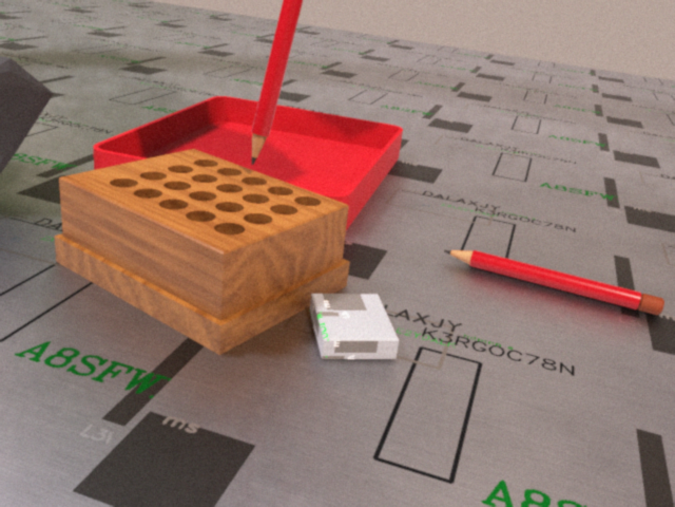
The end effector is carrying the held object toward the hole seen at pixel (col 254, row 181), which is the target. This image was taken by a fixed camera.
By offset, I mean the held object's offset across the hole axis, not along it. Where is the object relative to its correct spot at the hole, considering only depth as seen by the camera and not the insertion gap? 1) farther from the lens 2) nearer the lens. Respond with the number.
1
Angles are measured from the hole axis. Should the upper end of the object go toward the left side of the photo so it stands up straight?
Yes
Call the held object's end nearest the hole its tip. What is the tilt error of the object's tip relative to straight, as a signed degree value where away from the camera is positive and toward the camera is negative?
-5°
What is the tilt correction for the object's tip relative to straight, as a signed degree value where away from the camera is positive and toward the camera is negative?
+5°
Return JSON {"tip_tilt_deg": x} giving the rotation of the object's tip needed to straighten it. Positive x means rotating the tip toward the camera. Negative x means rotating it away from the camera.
{"tip_tilt_deg": -5}
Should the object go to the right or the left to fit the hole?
It should go to the right.
